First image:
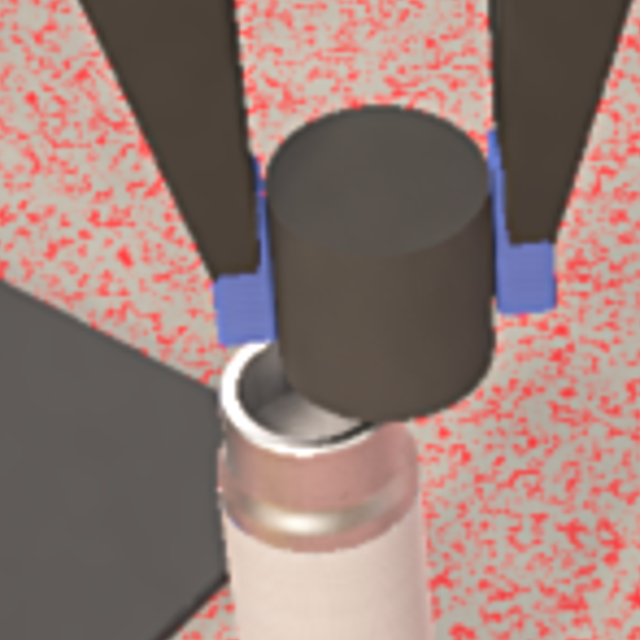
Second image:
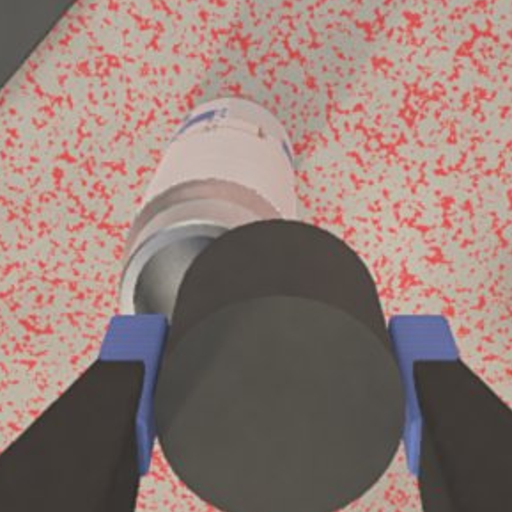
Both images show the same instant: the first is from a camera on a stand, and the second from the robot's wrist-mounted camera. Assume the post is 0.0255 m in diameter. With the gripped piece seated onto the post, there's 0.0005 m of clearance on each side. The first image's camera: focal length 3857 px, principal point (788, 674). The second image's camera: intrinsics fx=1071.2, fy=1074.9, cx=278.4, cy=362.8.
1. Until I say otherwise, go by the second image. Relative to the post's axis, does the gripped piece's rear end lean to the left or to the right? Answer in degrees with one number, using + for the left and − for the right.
-1
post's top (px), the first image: (309, 385)
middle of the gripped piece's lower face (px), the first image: (387, 347)
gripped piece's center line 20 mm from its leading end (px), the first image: (381, 241)
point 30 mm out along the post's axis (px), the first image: (293, 226)
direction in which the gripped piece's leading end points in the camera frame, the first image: [-0.03, 0.65, 0.76]
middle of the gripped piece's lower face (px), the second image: (277, 318)
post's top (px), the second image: (202, 303)
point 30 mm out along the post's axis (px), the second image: (186, 387)
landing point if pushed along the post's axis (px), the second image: (277, 304)
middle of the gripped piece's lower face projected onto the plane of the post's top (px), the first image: (390, 377)

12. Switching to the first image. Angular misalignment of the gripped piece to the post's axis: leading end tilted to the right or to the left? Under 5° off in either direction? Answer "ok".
ok

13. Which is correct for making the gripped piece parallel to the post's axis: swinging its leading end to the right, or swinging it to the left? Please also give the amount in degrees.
1° right
